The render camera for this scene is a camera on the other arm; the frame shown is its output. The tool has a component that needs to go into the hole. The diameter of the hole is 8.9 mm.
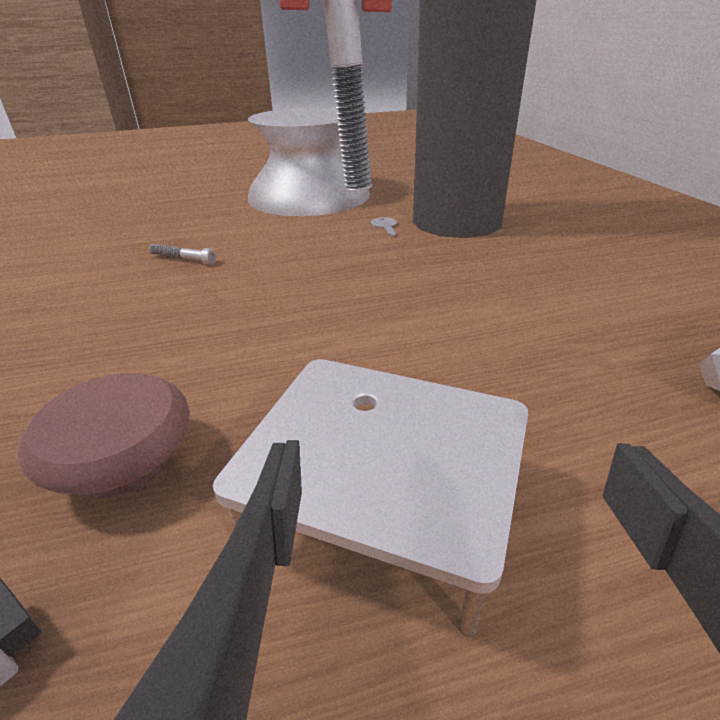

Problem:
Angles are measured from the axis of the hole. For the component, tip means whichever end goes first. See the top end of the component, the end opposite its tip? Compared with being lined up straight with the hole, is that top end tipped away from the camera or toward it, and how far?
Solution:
Away from the camera, 2 degrees.
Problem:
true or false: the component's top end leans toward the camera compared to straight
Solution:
false
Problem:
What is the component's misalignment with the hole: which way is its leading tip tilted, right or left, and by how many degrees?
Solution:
Right, 4 degrees
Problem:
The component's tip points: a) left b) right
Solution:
b
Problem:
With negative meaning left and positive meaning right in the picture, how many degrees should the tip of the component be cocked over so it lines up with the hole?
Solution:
-4°
